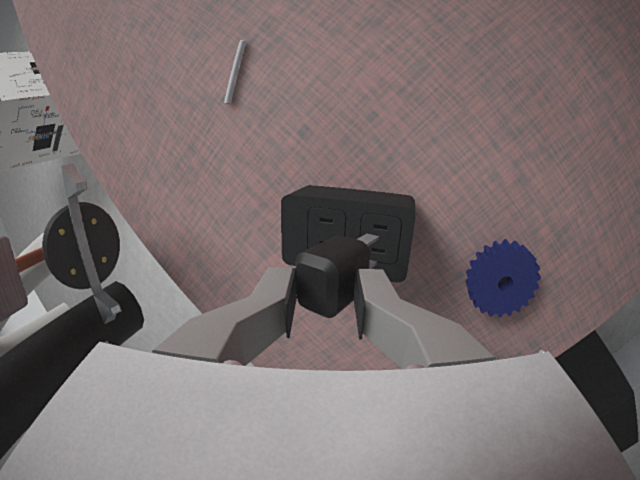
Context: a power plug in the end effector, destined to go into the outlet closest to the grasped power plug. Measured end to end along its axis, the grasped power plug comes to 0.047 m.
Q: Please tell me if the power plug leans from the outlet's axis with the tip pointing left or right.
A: right
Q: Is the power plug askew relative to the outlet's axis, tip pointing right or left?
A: right
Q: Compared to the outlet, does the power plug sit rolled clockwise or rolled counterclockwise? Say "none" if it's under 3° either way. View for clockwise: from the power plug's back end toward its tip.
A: none
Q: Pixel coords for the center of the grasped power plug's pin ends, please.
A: [372, 249]
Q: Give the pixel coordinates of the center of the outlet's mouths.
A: [379, 239]
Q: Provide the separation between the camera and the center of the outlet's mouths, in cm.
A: 15.0 cm
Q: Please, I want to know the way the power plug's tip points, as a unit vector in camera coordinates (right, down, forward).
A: [0.59, -0.30, 0.75]
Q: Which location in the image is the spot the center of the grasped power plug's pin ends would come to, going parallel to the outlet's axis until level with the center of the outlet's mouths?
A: [375, 240]
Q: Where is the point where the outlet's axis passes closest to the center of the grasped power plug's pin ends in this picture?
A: [376, 248]
